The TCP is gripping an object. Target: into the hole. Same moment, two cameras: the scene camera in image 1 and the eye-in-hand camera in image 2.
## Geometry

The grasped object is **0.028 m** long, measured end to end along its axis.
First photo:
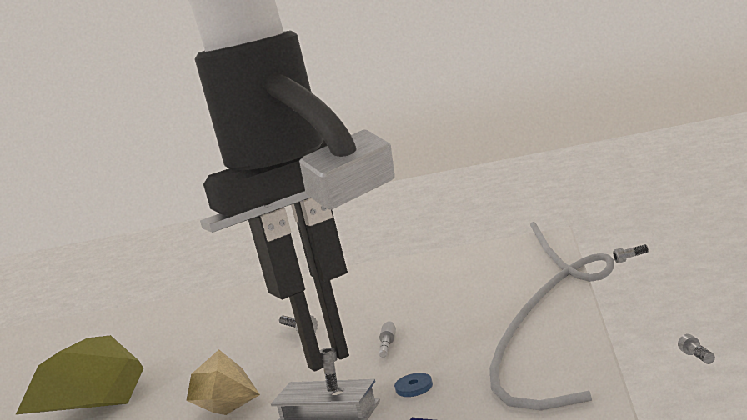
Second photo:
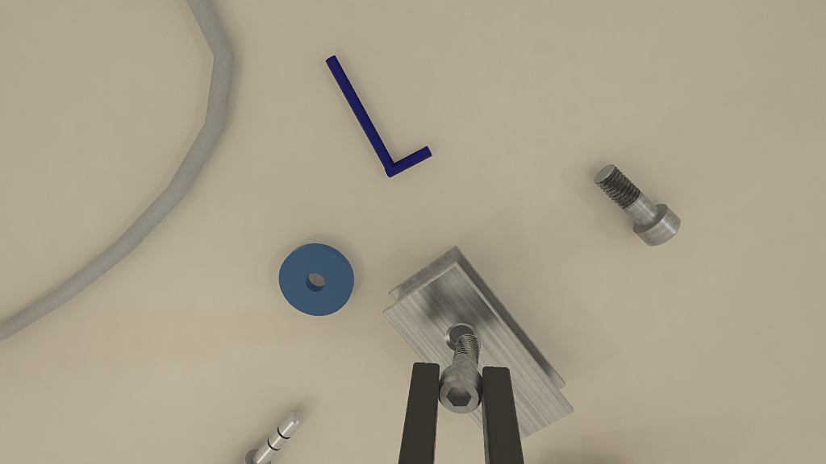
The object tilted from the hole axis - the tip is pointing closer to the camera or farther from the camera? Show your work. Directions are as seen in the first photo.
If it were straight, the object would be seen about 65° from end-on
It's seen about 68° from end-on
Its tail end leans 68 - 65 = 3° farther from the camera, so its tip points closer to the camera
=> closer
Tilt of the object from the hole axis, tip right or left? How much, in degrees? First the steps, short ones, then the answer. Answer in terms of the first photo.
Tip at (332, 389)
20 mm back along its center line: (328, 362)
If it were straight, that would be at (325, 363)
The difference has a component of 3.0 px right
At about 1.49 px/mm, that's 3.0 / 1.49 = 2.0 mm
Its tail end leans asin(2.0 / 20) = 6° that way, so its tip points left
=> left, 6 degrees
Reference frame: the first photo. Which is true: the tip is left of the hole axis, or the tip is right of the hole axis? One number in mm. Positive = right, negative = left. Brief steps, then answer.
Tip at (332, 389), hole at (336, 391)
Gap along the axis ≈ 2.0 mm
Pushed straight in, it lands at (333, 392)
Its miss has a component of 3.7 px left
Scale that way ≈ 1.48 px/mm
Offset = 3.7 / 1.48 = 2.5 mm
=> -2.5
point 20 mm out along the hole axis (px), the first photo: (330, 364)
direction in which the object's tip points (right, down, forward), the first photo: [0.13, 0.97, 0.20]
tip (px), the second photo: (468, 343)
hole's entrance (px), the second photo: (461, 337)
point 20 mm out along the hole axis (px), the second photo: (461, 372)
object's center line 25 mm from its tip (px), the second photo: (460, 389)
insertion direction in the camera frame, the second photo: [0.10, -0.32, 0.94]
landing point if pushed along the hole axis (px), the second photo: (468, 340)
